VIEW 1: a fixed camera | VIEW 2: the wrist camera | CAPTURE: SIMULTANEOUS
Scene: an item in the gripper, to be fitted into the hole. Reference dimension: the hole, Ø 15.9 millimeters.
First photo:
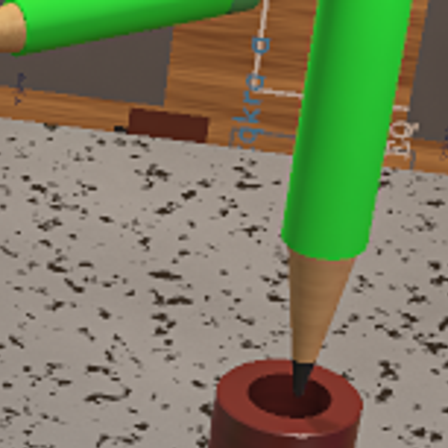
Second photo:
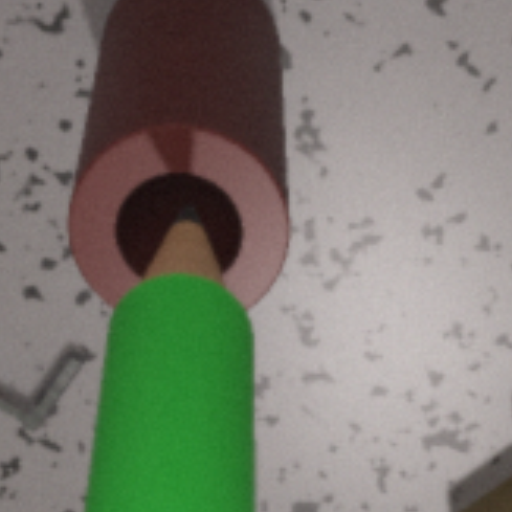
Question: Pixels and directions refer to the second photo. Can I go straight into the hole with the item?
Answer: No. Move the item 1.0 mm to the left and 4.4 mm further from the camera. Then guide it straight in.
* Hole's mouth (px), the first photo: [289, 395]
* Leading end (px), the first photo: [297, 394]
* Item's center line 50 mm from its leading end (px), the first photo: [340, 145]
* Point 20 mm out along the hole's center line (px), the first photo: [305, 301]
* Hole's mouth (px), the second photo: [179, 232]
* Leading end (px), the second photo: [188, 210]
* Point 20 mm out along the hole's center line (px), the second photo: [173, 309]
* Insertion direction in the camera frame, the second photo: [-0.02, -0.61, 0.79]
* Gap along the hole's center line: 2.9 mm
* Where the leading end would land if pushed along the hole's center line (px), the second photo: [189, 200]
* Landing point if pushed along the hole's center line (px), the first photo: [295, 408]
